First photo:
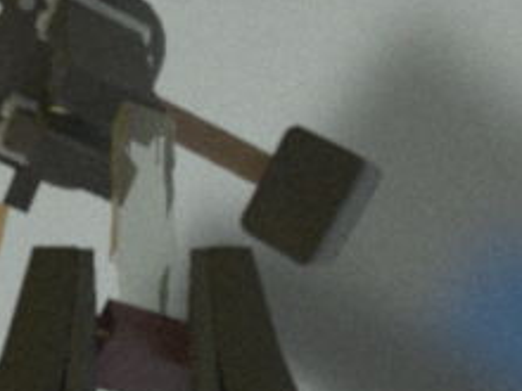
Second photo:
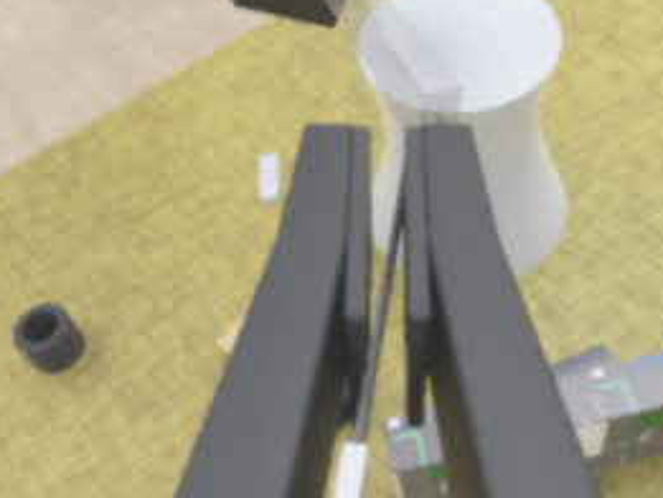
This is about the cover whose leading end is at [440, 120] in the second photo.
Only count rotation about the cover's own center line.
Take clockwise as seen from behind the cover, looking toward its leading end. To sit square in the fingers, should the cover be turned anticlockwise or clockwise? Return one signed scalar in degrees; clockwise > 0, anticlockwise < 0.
-22
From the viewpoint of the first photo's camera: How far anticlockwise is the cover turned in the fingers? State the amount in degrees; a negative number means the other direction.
-22
